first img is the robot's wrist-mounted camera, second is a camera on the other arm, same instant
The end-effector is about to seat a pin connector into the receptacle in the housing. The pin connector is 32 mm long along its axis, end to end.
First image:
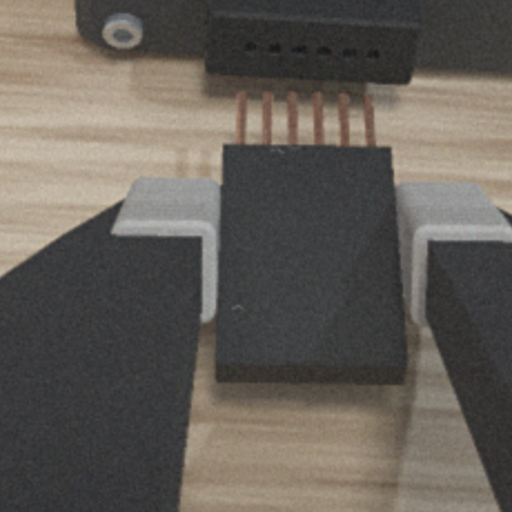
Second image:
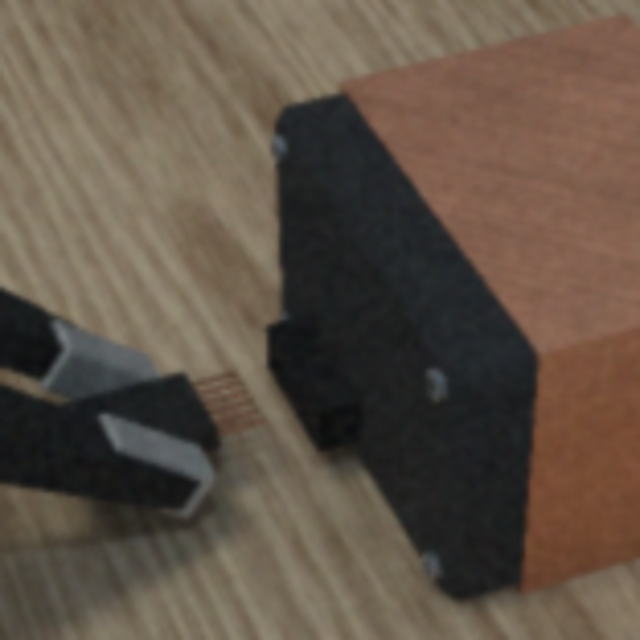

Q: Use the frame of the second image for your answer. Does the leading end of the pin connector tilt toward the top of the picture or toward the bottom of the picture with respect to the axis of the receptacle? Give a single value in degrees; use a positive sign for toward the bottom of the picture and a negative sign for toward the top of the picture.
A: 0.0
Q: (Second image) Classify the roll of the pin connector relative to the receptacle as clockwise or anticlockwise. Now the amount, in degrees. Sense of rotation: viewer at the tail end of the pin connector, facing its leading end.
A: anticlockwise, 3.4°
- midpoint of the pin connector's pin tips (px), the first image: (305, 95)
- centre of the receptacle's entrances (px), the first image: (312, 51)
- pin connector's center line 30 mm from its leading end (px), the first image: (310, 352)
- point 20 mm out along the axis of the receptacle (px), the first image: (316, 203)
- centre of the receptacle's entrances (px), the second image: (290, 388)
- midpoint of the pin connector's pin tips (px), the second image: (250, 395)
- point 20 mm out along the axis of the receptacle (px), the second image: (168, 422)
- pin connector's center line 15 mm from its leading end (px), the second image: (158, 421)
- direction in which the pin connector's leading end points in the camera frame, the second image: [0.93, -0.28, 0.24]
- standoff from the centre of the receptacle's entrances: 6.3 mm
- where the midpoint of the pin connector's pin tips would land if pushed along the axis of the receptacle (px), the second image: (288, 385)
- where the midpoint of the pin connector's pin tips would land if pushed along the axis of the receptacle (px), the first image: (304, 51)
